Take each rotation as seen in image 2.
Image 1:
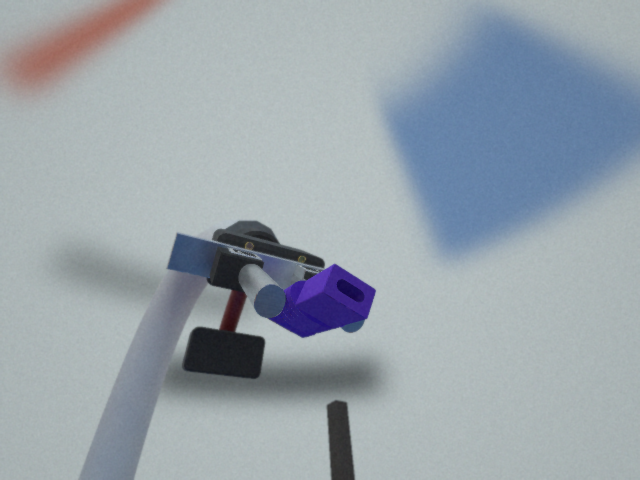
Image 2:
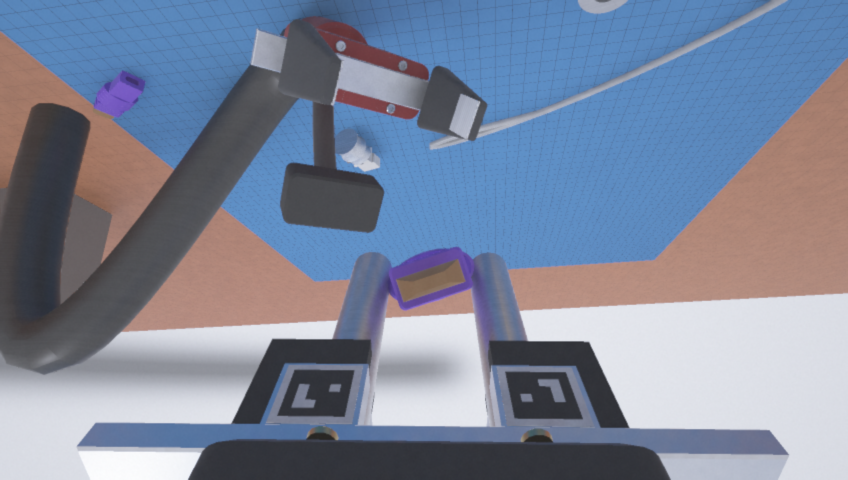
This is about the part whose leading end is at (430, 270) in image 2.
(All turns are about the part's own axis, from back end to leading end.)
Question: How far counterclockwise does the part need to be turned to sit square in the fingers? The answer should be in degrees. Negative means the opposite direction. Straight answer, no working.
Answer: -19
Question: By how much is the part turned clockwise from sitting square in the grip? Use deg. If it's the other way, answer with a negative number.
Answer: -19
